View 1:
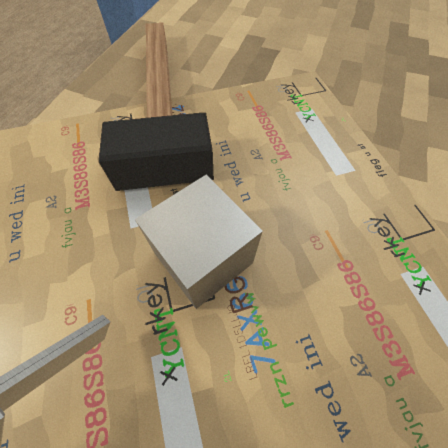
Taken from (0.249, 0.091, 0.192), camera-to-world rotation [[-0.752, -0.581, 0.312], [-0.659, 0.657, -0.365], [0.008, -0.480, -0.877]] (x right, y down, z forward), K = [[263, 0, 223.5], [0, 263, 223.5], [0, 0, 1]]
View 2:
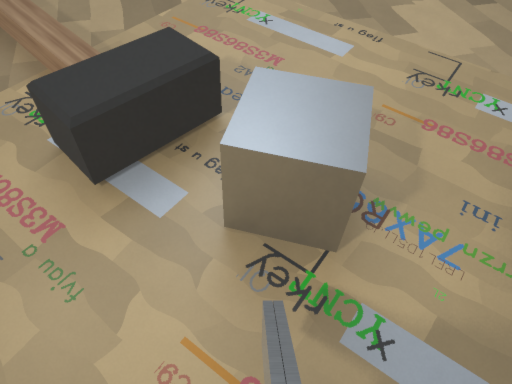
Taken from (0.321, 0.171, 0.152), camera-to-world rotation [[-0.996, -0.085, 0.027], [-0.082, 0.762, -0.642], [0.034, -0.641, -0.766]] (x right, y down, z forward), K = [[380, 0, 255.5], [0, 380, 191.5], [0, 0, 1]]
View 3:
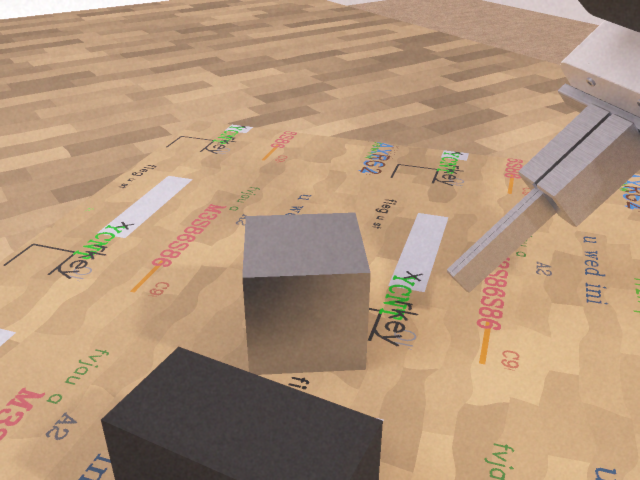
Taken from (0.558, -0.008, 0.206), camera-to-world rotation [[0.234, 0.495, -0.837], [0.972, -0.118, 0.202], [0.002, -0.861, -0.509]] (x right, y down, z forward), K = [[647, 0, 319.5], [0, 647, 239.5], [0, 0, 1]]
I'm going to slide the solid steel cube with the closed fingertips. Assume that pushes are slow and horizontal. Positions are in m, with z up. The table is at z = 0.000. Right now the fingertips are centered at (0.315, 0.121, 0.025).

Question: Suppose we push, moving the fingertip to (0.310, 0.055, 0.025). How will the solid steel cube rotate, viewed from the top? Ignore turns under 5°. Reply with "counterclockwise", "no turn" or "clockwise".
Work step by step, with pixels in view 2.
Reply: The push goes from (271, 321) to (292, 180).
In view 2, it goes mostly up.
The center of mass is at (295, 159).
The push's line passes through the center of mass.
Pushing up, through the center of mass, slides it with almost no turn.
Answer: no turn
